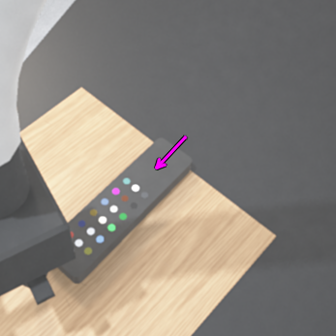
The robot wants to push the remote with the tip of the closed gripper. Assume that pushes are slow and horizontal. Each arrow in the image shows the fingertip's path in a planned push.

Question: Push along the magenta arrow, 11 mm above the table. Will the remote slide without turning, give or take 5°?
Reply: Yes
